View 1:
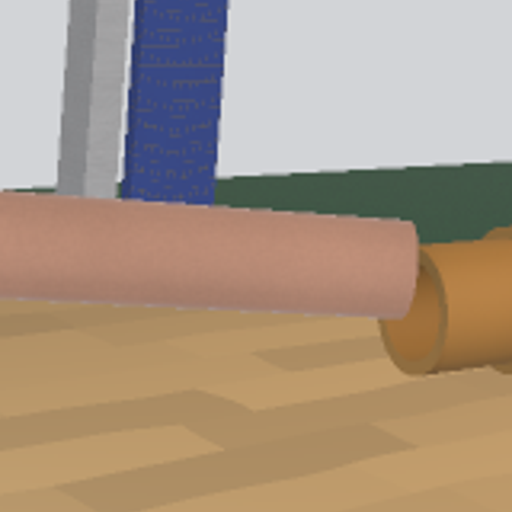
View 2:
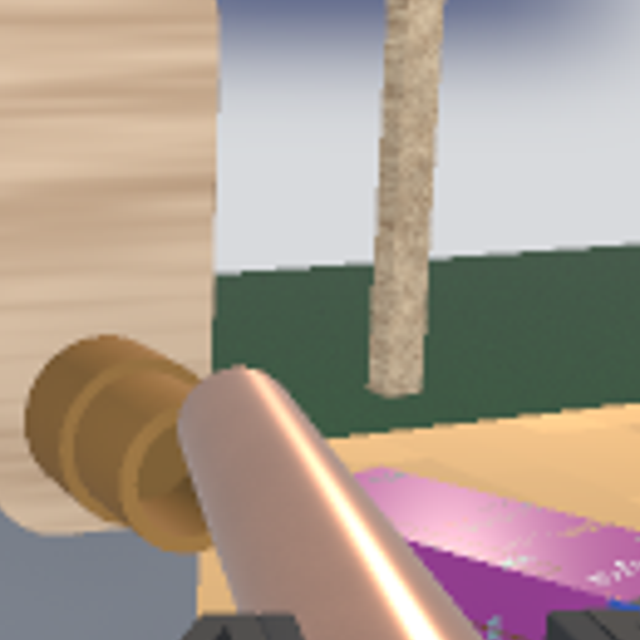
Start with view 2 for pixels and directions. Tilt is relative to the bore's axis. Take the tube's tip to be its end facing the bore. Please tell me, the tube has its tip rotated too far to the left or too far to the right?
Too far to the right.
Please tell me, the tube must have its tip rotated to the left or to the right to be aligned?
To the left.
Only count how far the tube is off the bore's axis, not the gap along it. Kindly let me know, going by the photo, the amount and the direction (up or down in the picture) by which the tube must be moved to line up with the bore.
Down, 8.0 mm
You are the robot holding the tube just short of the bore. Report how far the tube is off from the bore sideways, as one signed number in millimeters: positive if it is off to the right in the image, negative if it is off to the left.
+4.1 mm
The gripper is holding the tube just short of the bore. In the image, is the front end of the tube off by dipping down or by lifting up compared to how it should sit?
down
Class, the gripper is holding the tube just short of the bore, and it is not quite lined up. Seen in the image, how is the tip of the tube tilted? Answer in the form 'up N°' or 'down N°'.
down 4°
